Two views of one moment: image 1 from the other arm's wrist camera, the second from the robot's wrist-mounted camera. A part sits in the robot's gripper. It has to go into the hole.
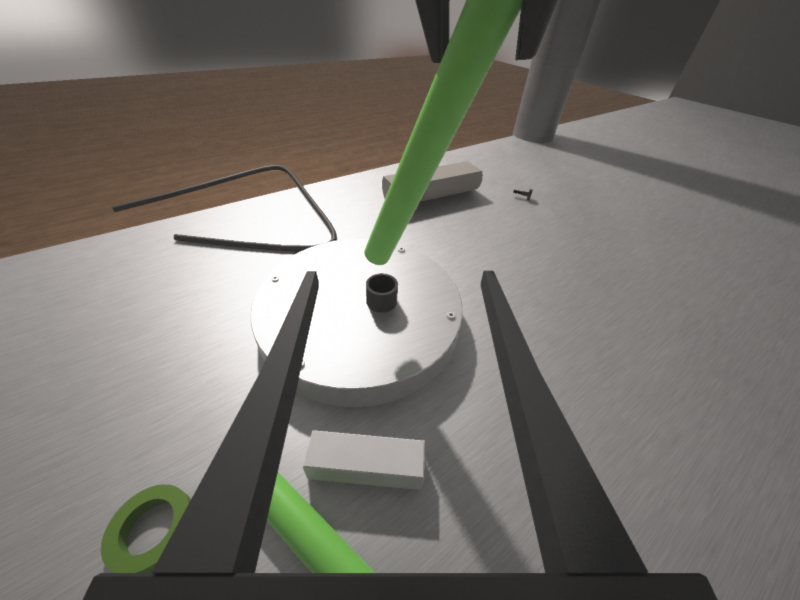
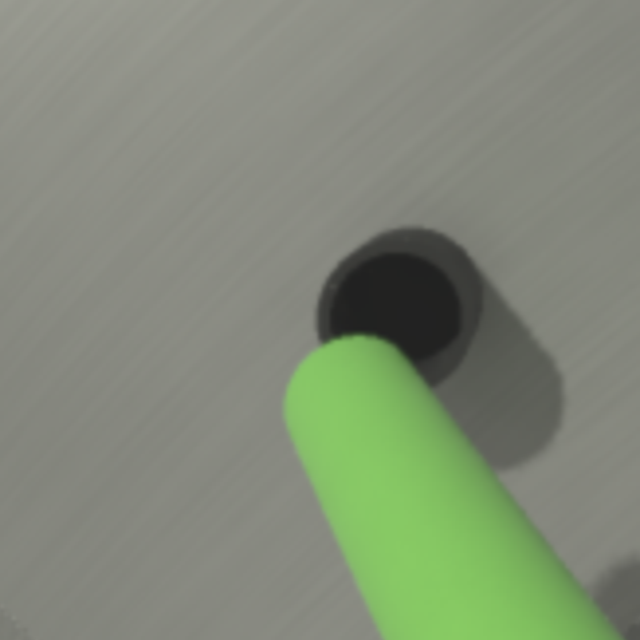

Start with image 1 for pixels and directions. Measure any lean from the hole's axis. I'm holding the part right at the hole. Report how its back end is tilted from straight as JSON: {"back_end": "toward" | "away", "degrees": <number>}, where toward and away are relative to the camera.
{"back_end": "toward", "degrees": 14}
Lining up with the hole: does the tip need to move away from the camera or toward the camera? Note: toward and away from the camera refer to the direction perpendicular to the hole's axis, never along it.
Away
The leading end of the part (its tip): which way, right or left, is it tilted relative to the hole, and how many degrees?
Left, 16°
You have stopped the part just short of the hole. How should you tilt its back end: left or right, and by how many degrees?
Left, 16°
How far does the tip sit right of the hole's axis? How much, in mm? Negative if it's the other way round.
-3.2
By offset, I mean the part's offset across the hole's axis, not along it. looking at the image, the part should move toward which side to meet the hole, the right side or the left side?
the right side
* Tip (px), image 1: [376, 254]
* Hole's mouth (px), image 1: [381, 283]
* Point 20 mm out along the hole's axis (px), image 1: [382, 258]
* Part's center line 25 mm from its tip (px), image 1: [390, 225]
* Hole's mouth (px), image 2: [395, 318]
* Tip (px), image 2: [352, 402]
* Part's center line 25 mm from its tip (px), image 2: [405, 491]
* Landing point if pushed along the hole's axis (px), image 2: [383, 356]
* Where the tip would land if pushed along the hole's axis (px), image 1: [376, 288]
